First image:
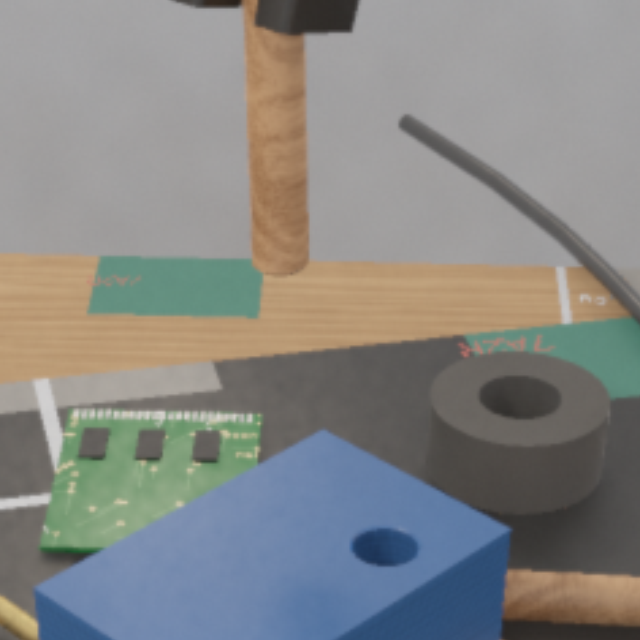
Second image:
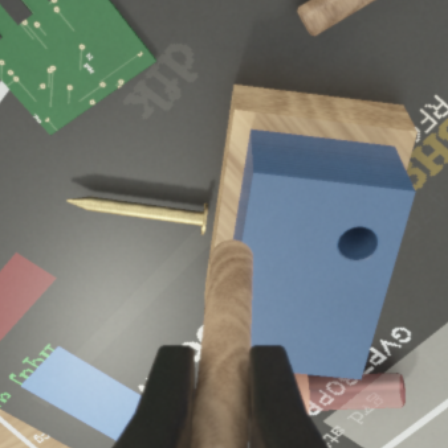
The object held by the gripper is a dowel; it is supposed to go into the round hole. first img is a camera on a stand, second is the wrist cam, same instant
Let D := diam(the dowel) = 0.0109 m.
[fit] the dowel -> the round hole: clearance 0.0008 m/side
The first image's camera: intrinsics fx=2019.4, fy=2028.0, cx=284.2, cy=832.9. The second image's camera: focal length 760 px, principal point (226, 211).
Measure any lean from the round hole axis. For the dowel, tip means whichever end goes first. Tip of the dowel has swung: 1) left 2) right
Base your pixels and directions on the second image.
2

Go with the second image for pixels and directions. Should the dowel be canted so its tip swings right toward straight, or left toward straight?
Left

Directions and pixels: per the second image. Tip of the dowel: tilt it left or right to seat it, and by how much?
Left by 2.5°

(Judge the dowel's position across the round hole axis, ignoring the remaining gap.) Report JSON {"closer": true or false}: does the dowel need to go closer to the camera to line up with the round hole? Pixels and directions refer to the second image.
{"closer": false}

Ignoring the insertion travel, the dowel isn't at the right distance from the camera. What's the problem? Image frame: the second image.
It's too close to the camera.

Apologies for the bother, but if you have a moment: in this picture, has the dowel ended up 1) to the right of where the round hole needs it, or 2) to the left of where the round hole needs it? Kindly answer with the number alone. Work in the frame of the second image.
2
